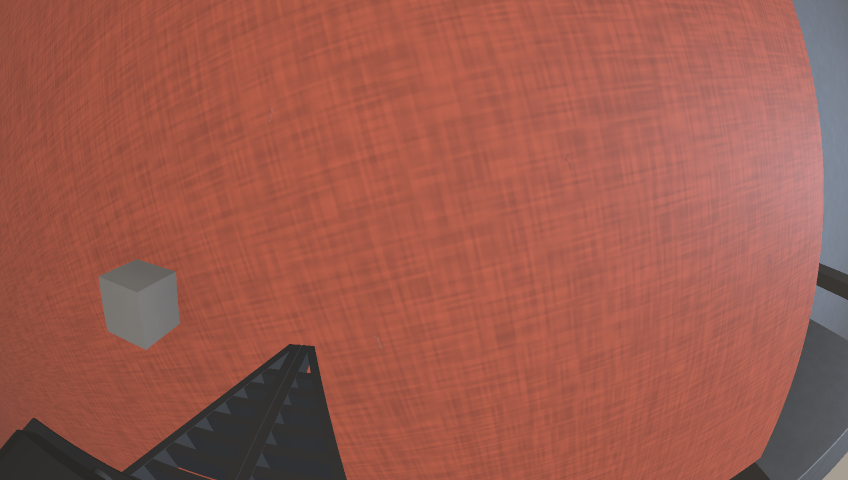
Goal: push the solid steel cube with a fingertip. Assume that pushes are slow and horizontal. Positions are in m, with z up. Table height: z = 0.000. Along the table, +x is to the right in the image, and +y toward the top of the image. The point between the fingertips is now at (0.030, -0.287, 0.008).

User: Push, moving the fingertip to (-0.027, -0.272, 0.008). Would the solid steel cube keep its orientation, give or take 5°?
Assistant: No

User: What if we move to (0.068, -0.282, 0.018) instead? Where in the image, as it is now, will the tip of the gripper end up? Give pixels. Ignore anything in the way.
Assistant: (432, 358)

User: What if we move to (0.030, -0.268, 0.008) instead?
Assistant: (294, 290)
